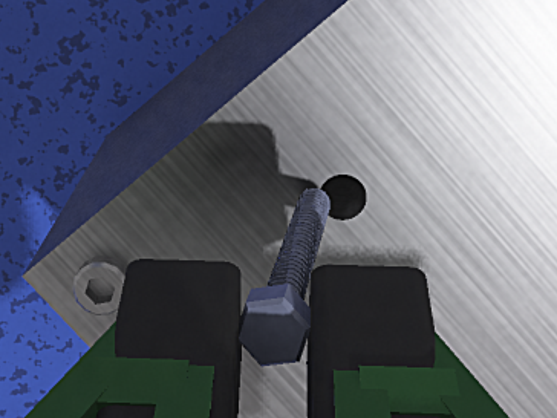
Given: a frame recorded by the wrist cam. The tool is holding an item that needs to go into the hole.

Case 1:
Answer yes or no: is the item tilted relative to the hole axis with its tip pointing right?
Yes

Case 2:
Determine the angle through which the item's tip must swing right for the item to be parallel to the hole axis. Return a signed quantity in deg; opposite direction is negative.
-8.7

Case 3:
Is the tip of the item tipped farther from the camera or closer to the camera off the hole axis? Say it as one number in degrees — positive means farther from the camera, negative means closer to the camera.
1.1

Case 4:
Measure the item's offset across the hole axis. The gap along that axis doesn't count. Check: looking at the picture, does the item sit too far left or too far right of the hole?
Too far left

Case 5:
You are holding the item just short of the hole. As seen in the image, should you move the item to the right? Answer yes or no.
Yes
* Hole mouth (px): (342, 197)
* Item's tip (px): (314, 202)
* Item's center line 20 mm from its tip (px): (280, 308)
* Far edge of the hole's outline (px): (345, 220)
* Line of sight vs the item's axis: 22.7°
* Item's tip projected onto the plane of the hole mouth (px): (314, 197)
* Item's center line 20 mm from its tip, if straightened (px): (323, 310)
